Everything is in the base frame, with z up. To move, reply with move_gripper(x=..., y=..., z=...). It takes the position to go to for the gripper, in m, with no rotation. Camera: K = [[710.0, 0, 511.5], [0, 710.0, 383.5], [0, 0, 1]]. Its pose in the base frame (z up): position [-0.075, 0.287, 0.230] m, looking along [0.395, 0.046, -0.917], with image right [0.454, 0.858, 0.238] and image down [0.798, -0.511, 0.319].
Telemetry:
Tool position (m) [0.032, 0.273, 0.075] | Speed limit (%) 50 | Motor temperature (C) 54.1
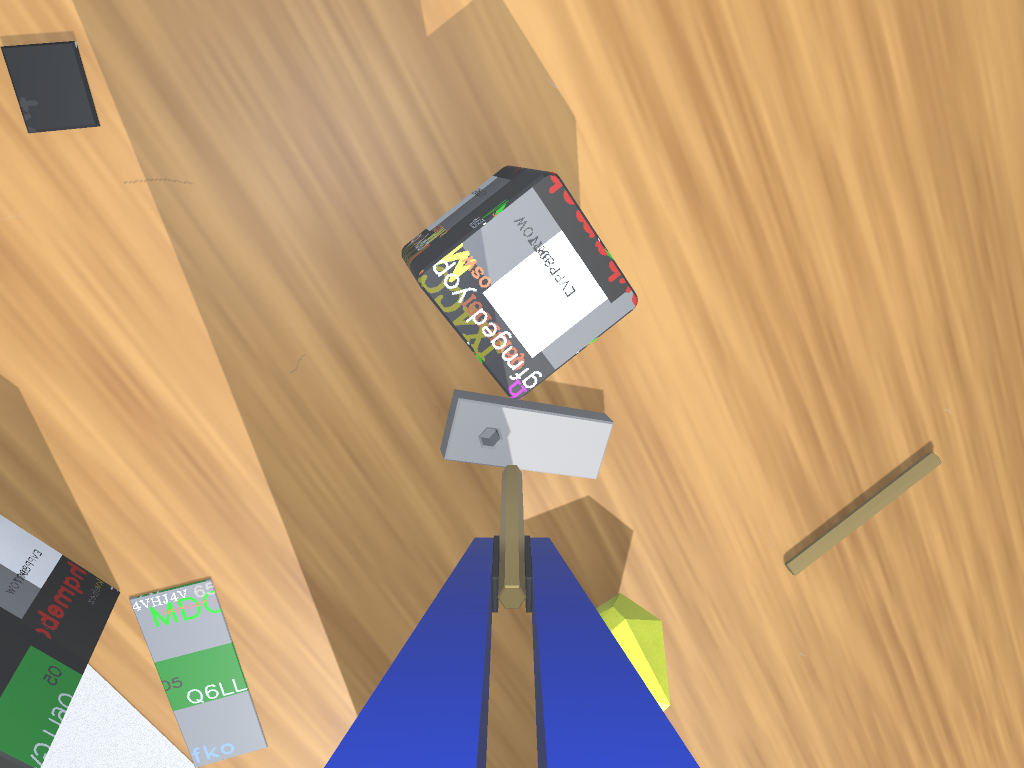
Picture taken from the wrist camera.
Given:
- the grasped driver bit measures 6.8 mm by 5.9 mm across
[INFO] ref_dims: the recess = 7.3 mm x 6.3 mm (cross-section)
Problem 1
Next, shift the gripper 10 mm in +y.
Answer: move_gripper(x=0.032, y=0.283, z=0.075)
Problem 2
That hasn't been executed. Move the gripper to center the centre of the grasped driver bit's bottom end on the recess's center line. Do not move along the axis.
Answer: move_gripper(x=0.022, y=0.273, z=0.075)
